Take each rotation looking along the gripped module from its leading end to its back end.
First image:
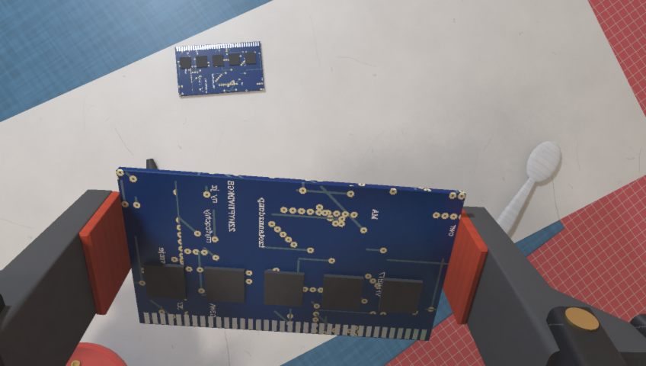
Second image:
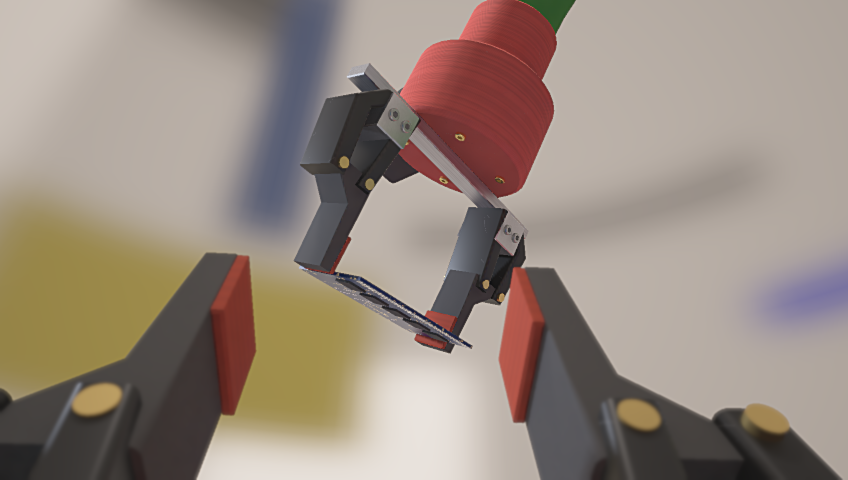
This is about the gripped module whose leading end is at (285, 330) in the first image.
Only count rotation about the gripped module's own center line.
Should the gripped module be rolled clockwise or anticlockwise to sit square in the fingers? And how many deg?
3° clockwise
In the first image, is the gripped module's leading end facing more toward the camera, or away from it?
away
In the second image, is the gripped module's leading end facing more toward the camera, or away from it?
toward
